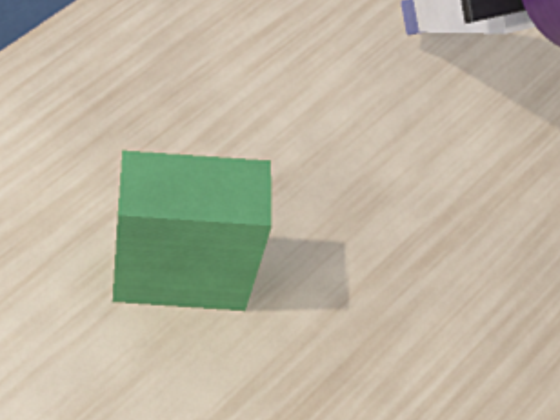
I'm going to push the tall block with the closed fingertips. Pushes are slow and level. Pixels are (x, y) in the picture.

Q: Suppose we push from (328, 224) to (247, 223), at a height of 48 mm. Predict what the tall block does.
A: It slides along with almost no turn.
